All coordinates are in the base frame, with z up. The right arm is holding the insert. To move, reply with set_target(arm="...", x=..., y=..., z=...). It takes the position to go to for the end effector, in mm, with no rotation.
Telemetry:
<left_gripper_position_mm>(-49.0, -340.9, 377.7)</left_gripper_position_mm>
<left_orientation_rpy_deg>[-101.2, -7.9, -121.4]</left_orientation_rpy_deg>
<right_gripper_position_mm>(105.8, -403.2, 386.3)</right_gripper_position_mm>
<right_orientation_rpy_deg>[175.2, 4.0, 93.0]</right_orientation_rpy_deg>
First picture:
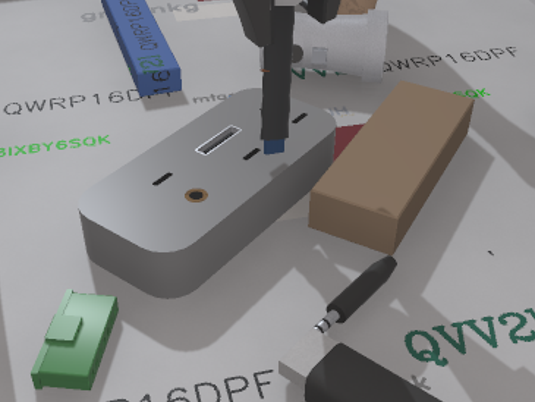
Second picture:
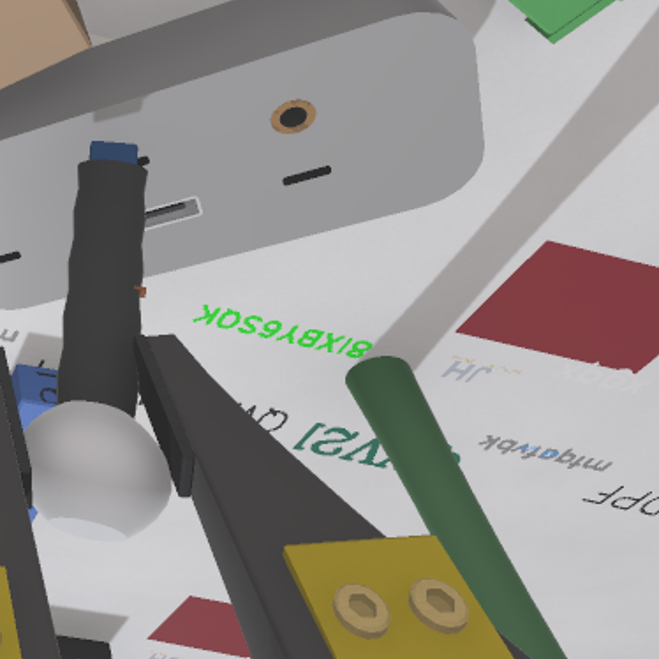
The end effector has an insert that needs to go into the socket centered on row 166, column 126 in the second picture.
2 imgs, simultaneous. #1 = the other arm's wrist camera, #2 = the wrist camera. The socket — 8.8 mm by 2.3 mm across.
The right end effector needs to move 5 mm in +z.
set_target(arm="right", x=105.8, y=-403.2, z=391.3)

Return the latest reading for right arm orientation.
[175.2, 4.0, 93.0]
